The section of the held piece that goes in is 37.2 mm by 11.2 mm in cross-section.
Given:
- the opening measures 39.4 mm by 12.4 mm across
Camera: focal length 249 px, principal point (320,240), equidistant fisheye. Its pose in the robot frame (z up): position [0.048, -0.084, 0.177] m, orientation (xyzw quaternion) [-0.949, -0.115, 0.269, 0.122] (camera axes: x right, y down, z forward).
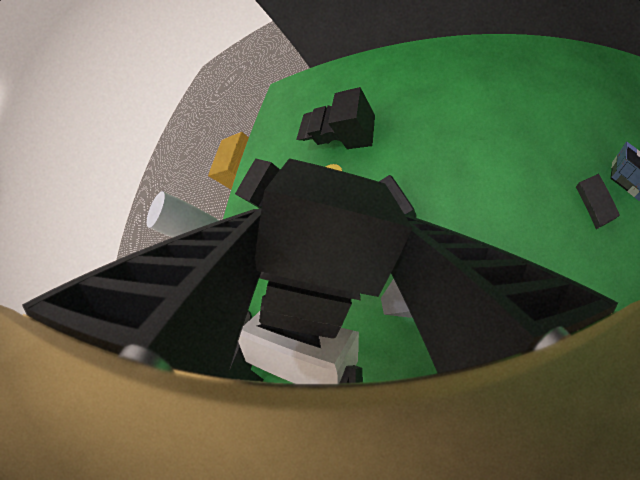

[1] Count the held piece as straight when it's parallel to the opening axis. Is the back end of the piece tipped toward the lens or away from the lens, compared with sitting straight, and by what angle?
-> Toward the lens, 13°
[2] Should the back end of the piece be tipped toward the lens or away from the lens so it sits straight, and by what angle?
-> Away from the lens, 13°
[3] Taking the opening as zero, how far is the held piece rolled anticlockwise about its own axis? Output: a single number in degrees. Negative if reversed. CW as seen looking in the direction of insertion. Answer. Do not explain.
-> 25
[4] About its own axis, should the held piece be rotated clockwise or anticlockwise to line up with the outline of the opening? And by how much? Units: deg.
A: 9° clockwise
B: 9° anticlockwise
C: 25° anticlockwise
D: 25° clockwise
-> D
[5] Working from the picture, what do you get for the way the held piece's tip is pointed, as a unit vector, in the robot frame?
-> [-0.34, -0.77, -0.54]
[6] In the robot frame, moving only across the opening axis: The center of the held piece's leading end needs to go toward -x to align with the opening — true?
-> yes
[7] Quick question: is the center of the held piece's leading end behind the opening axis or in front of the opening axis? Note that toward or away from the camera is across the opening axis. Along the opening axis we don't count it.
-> in front
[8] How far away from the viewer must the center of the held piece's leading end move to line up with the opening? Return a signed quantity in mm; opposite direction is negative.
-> 3.9
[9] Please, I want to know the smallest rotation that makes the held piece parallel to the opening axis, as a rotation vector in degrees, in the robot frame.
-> [3, -12, 16]
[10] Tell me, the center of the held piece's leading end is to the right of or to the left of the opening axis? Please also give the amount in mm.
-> right, 3.5 mm
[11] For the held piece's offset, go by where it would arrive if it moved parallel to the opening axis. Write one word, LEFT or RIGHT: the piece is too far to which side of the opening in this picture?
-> RIGHT
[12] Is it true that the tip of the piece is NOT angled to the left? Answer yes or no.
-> no
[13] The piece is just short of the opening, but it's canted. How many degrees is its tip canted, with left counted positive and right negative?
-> +16°
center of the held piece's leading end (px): (298,323)
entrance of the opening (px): (292,329)
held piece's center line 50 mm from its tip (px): (324,237)
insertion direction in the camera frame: [0.07, 0.93, 0.37]
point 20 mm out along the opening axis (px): (286,298)
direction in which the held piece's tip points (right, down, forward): [-0.24, 0.83, 0.50]
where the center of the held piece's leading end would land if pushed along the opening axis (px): (299,333)
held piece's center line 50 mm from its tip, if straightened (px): (284,226)
